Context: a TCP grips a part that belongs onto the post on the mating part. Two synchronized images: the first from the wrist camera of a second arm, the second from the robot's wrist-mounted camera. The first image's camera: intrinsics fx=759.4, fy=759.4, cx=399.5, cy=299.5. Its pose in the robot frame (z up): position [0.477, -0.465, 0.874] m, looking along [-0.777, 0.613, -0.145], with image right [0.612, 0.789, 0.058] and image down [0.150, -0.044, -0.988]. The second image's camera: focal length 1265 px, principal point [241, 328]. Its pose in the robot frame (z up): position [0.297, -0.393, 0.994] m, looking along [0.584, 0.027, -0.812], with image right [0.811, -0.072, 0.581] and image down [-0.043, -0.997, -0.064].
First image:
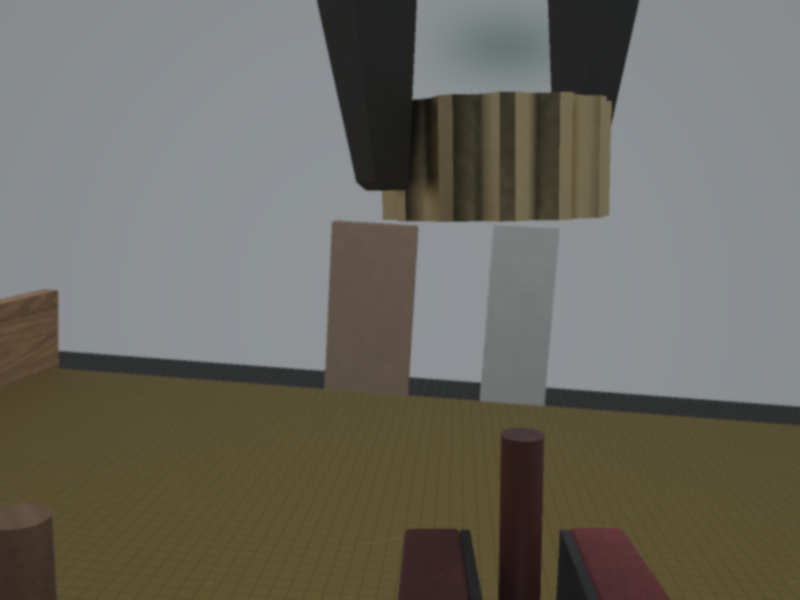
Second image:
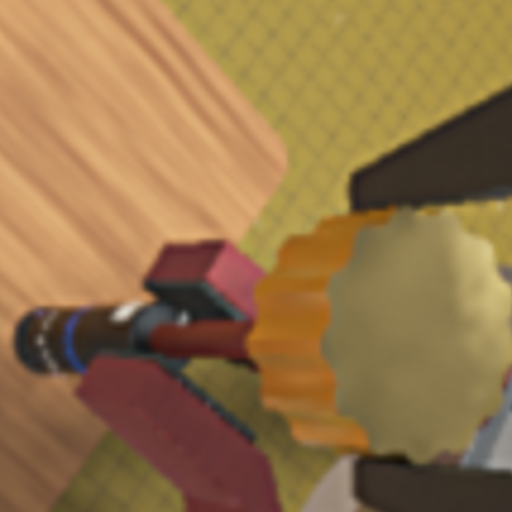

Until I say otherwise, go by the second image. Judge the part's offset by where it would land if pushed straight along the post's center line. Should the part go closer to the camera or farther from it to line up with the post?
Farther
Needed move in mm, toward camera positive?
-6.9 mm
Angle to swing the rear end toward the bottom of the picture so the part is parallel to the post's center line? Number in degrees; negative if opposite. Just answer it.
0
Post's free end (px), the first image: [522, 434]
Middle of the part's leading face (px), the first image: [493, 217]
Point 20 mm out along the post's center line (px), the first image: [525, 287]
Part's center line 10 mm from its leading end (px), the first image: [493, 142]
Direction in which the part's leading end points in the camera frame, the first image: [0.02, 0.99, 0.14]
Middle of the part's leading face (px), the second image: [347, 334]
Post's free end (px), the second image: [262, 339]
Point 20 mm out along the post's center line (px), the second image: [345, 338]
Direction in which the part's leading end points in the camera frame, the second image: [-0.54, 0.00, 0.84]
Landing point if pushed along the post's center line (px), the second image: [223, 336]
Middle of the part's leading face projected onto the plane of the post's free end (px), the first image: [491, 421]
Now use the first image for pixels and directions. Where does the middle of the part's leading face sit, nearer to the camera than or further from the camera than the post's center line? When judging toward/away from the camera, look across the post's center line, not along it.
Further
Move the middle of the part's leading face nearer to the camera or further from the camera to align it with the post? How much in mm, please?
Nearer, 5.4 mm
